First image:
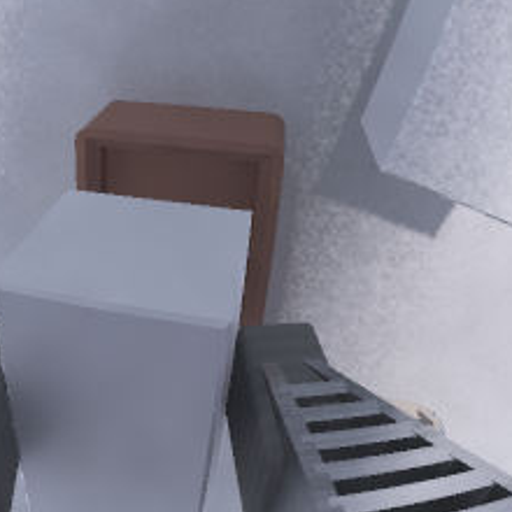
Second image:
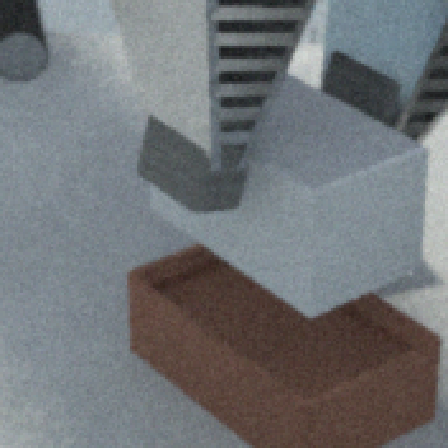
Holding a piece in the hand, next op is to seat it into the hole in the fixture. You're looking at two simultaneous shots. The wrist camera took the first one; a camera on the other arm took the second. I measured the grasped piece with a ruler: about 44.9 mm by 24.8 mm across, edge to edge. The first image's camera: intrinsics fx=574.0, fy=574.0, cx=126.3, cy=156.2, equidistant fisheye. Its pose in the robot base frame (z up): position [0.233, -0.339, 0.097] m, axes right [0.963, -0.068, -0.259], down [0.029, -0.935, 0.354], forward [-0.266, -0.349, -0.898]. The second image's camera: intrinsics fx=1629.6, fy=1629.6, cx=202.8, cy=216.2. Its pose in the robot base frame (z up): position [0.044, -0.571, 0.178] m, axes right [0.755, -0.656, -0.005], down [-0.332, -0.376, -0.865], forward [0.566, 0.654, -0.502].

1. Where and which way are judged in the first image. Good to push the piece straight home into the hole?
Yes. It's lined up and straight, so push it straight in.
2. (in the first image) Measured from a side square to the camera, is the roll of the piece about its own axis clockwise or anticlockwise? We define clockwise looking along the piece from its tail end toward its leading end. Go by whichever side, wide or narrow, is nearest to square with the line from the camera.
Anticlockwise
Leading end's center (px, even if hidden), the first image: (154, 332)
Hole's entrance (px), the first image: (170, 283)
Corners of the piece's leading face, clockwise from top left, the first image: (73, 191), (247, 212), (217, 439), (85, 414)
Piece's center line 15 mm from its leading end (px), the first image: (126, 401)
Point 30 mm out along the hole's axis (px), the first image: (124, 407)
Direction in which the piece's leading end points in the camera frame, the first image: [0.27, -0.35, 0.90]
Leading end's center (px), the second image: (281, 240)
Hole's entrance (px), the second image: (279, 305)
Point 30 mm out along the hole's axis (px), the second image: (282, 159)
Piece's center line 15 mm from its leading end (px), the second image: (282, 166)
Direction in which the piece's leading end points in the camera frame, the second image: [0.01, 0.86, 0.51]
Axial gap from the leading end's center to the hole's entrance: 13.7 mm
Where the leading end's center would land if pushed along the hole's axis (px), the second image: (280, 305)
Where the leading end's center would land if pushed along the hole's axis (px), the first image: (171, 283)
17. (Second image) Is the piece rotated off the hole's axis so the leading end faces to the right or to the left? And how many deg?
1° right
